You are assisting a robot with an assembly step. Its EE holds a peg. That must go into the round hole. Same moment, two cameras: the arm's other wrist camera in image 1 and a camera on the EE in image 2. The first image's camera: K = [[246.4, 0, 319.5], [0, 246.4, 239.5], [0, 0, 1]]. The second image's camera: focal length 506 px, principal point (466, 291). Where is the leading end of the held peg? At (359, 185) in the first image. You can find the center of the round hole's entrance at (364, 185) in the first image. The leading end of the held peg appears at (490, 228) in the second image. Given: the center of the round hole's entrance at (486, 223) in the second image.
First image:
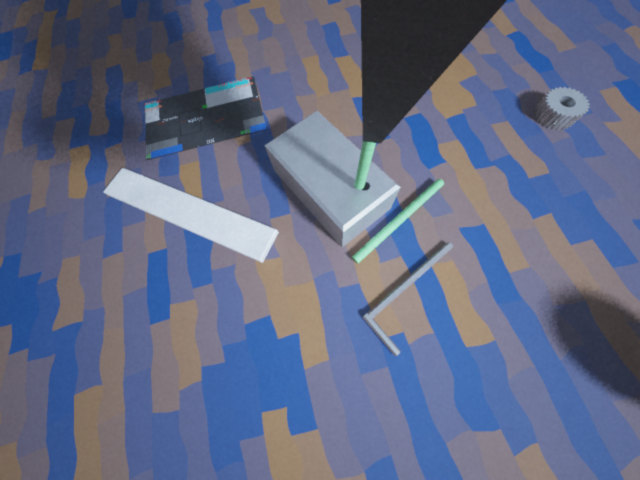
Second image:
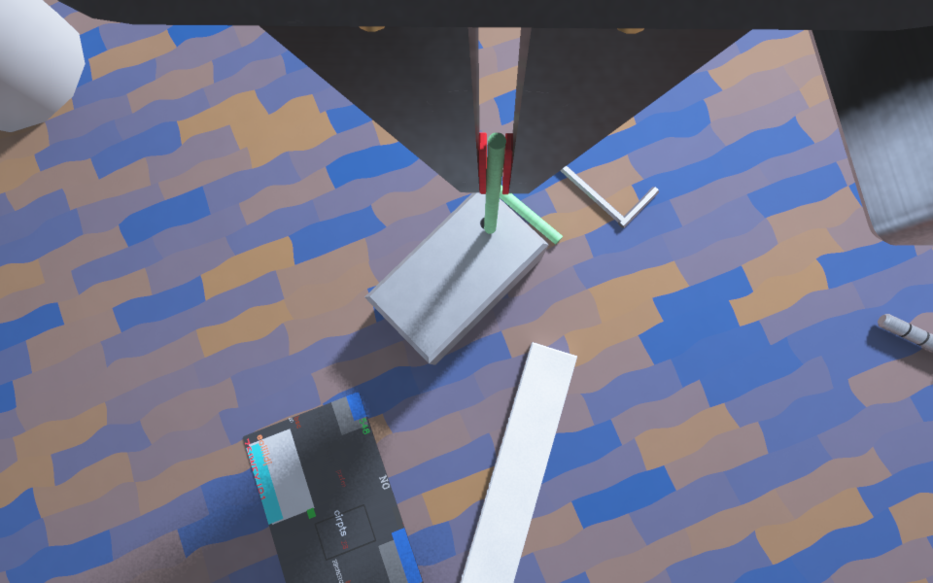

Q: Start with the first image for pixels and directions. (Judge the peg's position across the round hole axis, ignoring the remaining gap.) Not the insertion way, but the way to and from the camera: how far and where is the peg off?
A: 1.6 mm too close to the camera

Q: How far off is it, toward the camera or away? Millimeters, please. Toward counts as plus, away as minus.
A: +1.6 mm

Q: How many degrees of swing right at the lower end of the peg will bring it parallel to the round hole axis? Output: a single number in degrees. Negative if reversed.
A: 2

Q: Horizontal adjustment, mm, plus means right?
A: 2.6 mm

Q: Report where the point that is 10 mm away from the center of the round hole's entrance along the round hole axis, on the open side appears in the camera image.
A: (366, 174)

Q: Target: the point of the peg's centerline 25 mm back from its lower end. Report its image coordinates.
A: (366, 152)

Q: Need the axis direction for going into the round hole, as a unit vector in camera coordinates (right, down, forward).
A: [0.06, 0.33, 0.94]

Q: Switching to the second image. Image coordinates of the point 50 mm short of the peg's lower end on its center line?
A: (494, 175)

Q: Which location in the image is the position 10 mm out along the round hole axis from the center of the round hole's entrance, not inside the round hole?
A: (486, 215)

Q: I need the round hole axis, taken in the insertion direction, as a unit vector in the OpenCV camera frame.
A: [0.04, 0.16, 0.99]

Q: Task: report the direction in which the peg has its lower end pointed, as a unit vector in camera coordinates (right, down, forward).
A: [0.02, 0.20, 0.98]

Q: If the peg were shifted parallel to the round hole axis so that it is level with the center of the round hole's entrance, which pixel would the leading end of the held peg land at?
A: (490, 229)

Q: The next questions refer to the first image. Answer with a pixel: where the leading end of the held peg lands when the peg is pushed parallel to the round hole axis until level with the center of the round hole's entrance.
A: (358, 187)

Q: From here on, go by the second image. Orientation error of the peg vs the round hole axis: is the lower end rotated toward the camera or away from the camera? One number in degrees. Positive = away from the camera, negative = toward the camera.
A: -2

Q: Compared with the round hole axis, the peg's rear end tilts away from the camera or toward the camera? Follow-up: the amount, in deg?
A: away, 2°
